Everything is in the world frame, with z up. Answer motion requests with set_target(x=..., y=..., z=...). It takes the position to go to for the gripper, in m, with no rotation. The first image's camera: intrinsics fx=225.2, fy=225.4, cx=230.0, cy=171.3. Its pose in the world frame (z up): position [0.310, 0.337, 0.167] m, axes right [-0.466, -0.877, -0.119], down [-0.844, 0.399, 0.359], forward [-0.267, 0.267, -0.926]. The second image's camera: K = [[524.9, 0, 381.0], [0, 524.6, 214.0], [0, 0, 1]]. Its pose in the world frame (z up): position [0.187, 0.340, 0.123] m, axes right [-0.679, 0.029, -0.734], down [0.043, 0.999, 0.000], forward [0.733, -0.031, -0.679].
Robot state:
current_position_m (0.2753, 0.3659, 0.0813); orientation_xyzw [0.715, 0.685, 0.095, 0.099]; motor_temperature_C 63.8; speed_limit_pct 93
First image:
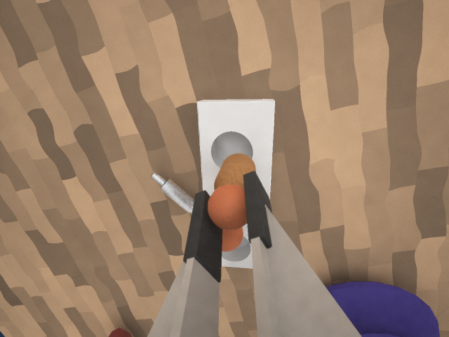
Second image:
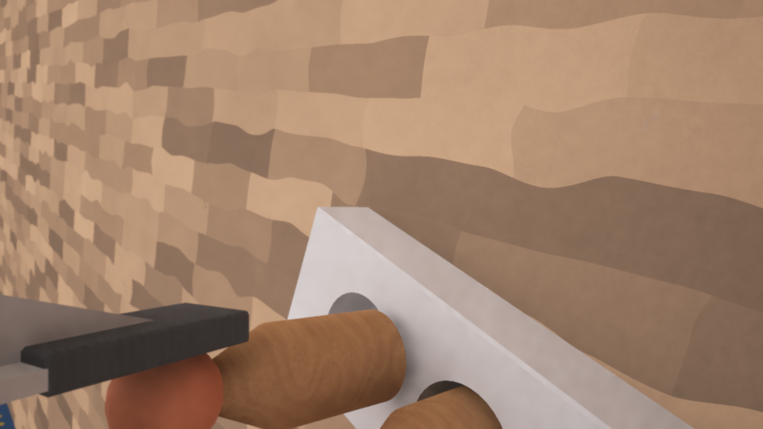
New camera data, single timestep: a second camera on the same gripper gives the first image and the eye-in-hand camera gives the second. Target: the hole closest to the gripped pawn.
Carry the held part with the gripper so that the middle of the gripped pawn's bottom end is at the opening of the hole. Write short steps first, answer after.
Now at (0.2753, 0.3659, 0.0813)
Move by (0.0104, -0.0005, -0.0028)
x: 0.2753 + 0.0104 = 0.2857
y: 0.3659 - 0.0005 = 0.3654
z: 0.0813 - 0.0028 = 0.0785
Final answer: set_target(x=0.2857, y=0.3654, z=0.0785)
